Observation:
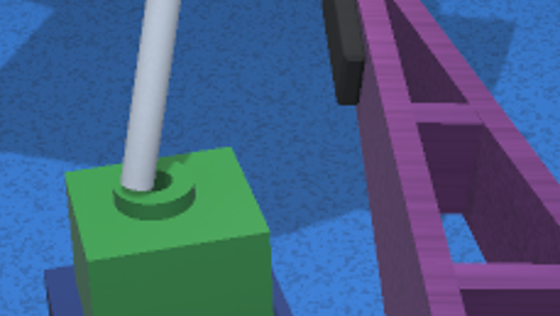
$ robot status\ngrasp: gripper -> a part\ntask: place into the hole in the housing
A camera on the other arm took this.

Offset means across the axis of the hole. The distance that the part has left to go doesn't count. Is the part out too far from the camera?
No

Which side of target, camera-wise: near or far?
Near.

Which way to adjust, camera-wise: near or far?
Far.

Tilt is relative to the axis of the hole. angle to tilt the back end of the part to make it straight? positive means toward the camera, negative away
+13.5°

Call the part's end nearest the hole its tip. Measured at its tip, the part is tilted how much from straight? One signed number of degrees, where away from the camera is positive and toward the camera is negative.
-13.5°

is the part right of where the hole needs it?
no

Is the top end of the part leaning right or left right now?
Right

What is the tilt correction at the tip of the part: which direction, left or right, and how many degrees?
Right, 12.3°
